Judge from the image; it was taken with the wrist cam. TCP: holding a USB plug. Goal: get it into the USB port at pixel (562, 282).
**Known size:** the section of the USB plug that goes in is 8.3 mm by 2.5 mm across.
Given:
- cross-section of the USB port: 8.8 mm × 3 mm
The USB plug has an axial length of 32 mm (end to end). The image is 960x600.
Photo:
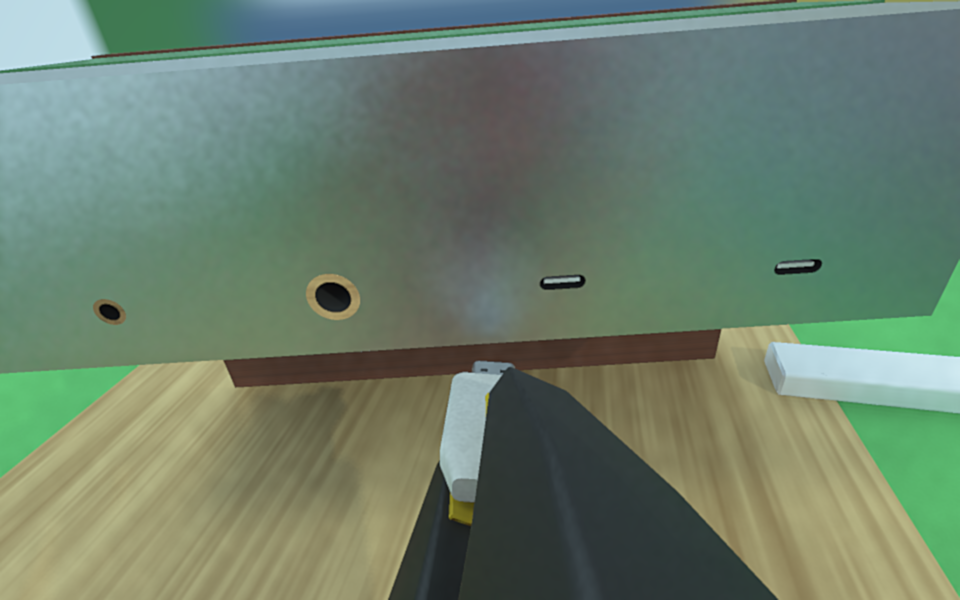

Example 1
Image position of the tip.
x=493, y=367
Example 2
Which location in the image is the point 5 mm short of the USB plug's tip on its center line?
x=493, y=381
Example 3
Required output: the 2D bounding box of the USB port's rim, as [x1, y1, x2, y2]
[539, 274, 585, 290]
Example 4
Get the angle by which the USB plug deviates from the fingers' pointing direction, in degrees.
8°
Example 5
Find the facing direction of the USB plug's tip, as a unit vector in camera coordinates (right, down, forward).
[0.05, -0.40, 0.91]
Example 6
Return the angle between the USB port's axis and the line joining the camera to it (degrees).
31°
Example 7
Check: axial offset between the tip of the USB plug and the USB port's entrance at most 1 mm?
No
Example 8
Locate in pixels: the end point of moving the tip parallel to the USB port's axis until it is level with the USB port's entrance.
x=492, y=347
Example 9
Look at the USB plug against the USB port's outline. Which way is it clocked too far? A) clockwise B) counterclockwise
A
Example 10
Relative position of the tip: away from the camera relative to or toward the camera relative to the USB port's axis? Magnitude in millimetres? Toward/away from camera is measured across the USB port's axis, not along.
Away, 12.5 mm
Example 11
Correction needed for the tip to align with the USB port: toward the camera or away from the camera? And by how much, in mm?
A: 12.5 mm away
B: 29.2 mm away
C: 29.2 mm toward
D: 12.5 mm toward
D
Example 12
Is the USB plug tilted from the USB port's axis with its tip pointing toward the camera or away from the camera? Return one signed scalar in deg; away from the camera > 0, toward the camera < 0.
8
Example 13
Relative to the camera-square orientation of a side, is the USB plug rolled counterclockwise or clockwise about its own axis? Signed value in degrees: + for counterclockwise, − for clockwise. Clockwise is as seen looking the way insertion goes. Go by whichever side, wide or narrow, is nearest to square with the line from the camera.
-2
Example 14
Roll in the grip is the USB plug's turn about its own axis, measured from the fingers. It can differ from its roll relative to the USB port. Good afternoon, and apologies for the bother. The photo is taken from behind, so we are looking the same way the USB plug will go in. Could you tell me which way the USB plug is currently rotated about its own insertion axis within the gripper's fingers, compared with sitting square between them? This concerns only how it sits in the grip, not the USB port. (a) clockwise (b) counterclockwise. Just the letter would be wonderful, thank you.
b
